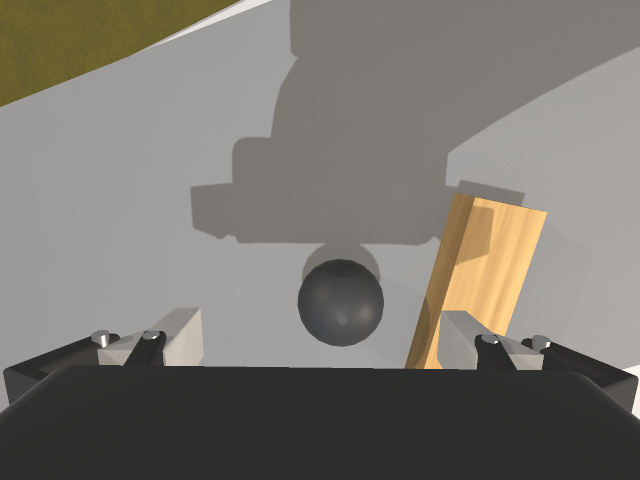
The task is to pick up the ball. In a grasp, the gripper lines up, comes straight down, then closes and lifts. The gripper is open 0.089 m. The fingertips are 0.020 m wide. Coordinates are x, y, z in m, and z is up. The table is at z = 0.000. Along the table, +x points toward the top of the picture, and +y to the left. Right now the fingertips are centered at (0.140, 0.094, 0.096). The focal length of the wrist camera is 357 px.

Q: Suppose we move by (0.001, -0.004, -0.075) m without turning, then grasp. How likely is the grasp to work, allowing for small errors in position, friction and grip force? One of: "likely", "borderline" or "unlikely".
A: borderline
